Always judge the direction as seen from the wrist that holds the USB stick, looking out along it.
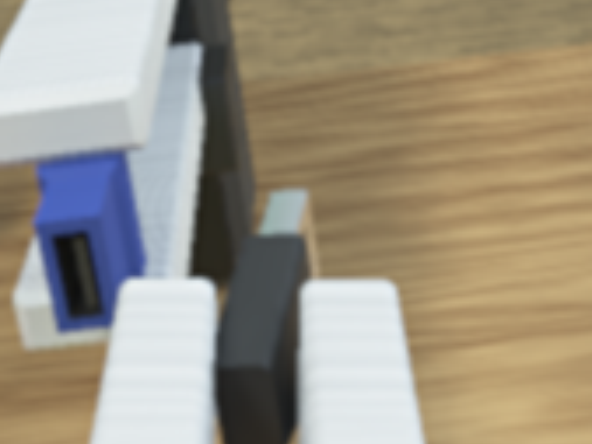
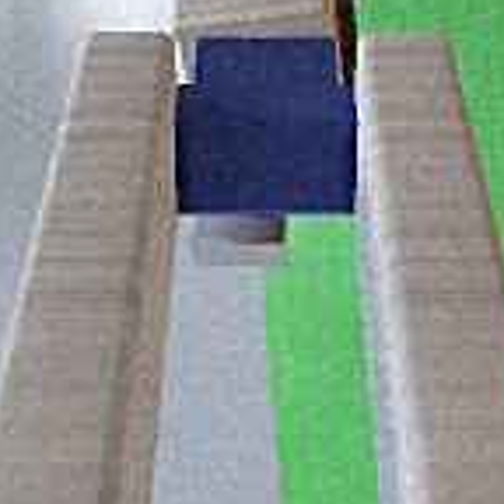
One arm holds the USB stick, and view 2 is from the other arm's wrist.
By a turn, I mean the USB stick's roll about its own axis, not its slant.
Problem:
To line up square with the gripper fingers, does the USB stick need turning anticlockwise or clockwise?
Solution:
Clockwise
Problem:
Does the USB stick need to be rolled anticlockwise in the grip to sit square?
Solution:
No
